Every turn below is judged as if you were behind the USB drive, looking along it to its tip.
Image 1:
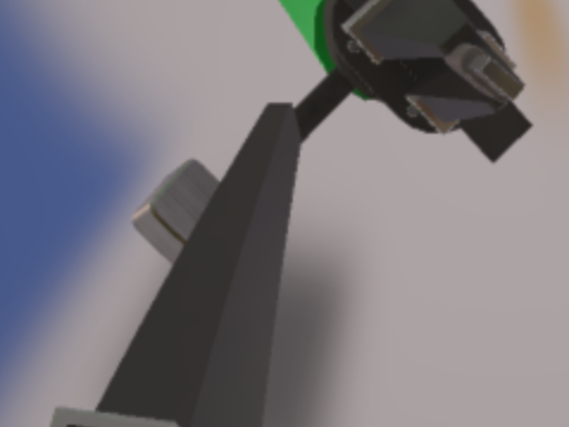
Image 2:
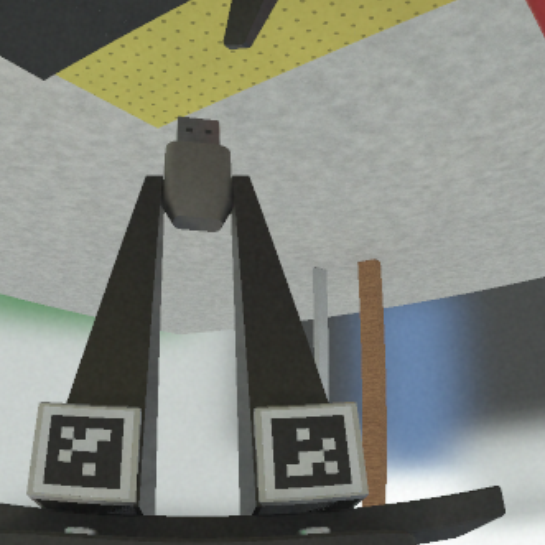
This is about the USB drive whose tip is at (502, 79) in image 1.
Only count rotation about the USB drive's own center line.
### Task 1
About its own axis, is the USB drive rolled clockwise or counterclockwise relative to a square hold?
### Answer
Clockwise
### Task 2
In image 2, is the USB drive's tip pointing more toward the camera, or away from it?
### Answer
Away
